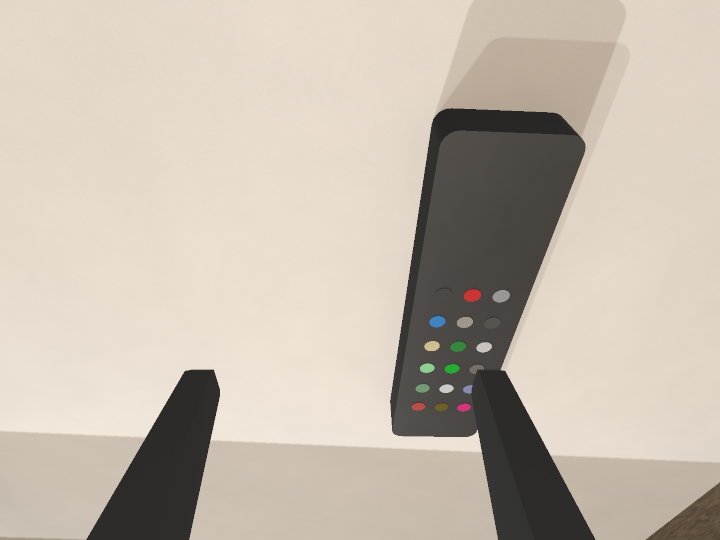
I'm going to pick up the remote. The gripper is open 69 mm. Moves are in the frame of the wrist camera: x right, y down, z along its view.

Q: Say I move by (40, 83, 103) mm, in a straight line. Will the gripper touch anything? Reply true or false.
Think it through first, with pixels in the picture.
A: Path of the gripper's tip: (346, 379) to (432, 498)
Height above the table: 81 mm to 56 mm
Nothing is in the way.
Answer: false

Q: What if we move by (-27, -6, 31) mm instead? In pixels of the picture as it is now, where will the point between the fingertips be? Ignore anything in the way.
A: (268, 339)

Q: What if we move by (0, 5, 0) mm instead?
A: (346, 397)

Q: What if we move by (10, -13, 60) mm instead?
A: (375, 310)

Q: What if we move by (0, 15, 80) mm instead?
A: (351, 368)

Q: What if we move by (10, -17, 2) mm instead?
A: (384, 314)

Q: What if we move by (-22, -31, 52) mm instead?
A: (292, 266)

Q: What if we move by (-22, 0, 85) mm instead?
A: (303, 334)

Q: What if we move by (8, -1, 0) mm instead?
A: (377, 375)
